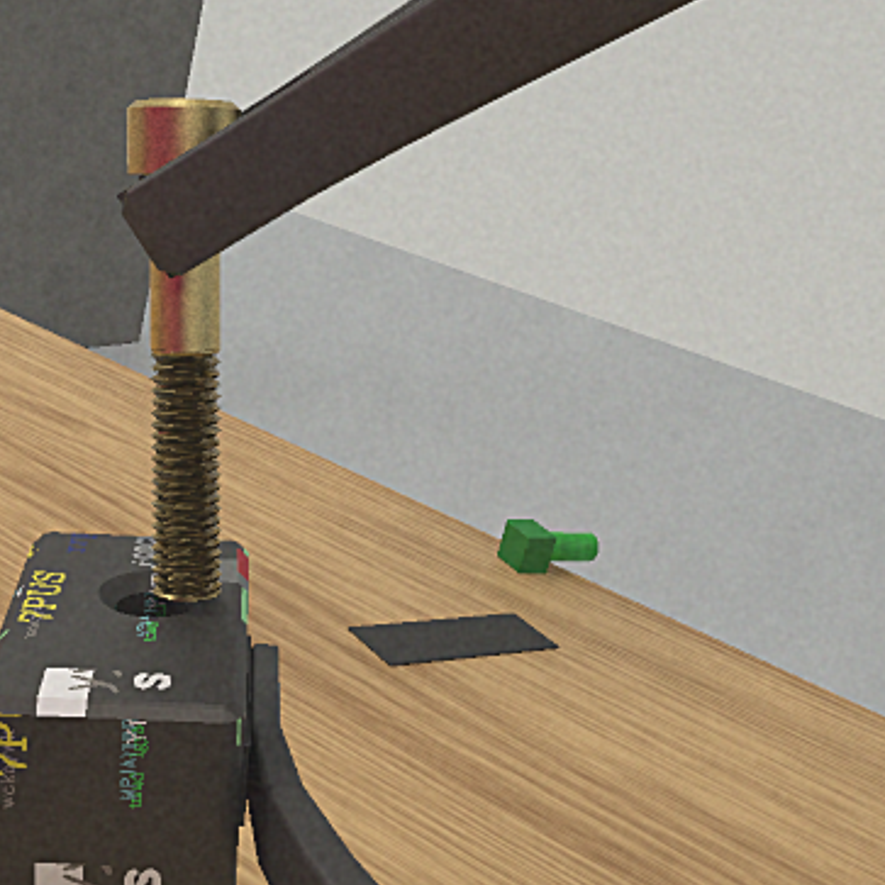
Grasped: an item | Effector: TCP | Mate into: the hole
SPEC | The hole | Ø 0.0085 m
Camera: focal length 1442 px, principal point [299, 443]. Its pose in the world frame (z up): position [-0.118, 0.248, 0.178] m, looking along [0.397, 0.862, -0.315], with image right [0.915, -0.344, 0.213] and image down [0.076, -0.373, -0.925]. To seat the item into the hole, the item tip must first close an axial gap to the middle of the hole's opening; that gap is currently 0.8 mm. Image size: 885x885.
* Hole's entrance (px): [151, 593]
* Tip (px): [186, 593]
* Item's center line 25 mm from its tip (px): [185, 375]
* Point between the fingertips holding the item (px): [153, 226]
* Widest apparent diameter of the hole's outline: 74 px
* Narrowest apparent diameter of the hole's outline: 32 px
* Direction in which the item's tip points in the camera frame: [-0.01, 0.99, 0.16]
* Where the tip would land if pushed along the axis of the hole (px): [186, 600]
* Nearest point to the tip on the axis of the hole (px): [152, 586]
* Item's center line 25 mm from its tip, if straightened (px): [195, 384]
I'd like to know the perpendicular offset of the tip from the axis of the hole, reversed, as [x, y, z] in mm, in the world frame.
[-3.3, 2.7, -0.6]
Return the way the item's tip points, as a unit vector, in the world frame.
[0.13, -0.23, -0.96]
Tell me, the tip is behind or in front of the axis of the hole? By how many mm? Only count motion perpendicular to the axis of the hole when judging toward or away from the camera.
2 mm in front
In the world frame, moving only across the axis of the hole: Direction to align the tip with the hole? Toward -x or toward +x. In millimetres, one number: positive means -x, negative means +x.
3
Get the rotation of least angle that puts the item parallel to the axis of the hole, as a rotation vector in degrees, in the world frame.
[11, -1, 2]
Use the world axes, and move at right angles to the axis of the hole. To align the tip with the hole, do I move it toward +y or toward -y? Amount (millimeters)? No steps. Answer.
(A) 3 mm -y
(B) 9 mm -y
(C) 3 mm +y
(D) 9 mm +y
C
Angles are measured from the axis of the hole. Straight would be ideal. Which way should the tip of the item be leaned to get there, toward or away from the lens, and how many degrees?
Away from the lens, 11°
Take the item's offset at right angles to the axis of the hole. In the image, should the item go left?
Yes
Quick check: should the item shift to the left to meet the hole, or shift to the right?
It should shift to the left.
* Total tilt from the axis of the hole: 11 degrees
